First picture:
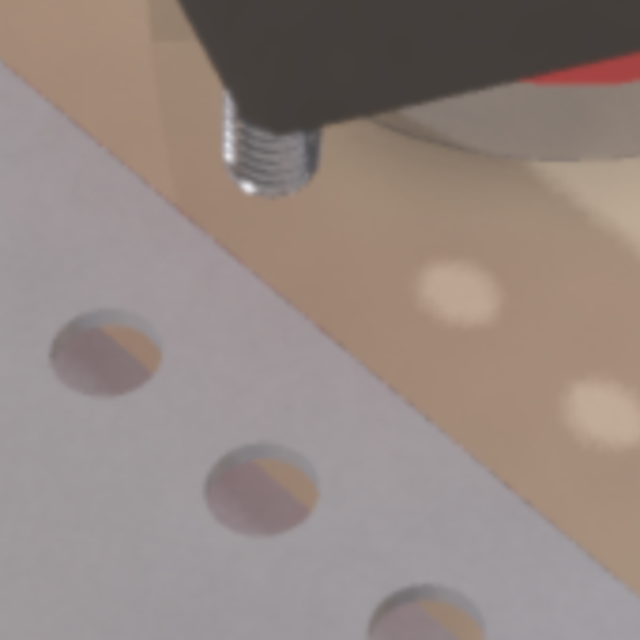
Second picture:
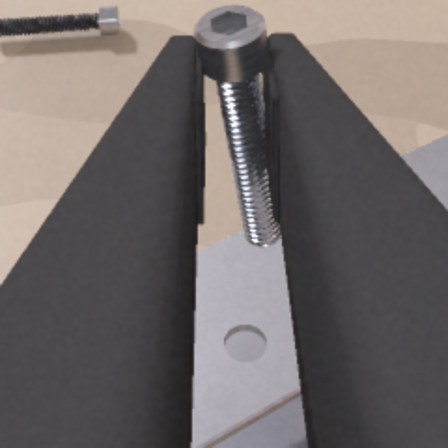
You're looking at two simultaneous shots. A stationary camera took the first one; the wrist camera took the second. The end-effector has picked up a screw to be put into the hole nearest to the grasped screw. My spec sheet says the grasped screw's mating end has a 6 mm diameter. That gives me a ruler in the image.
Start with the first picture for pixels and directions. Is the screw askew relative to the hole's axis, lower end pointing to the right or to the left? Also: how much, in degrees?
Left, 2 degrees
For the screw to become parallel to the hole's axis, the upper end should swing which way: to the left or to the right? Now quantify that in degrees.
Left, 2 degrees
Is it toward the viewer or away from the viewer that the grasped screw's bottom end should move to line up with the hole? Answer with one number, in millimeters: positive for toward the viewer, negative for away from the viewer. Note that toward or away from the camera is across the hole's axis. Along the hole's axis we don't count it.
3.2
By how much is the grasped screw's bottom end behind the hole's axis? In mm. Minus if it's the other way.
3.2
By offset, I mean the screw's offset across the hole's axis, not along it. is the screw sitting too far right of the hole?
yes
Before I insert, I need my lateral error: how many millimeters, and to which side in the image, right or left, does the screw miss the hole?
1.6 mm, right
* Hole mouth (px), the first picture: (262, 489)
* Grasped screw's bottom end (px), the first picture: (271, 158)
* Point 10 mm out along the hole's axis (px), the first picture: (257, 395)
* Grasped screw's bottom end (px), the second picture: (263, 232)
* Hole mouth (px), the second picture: (245, 343)
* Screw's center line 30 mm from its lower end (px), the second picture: (237, 79)
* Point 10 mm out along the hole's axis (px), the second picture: (245, 304)
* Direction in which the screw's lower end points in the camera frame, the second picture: [0.15, 0.83, 0.54]
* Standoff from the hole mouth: 29.1 mm
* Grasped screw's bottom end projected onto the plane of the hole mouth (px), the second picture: (262, 353)
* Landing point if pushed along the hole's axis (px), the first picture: (284, 448)
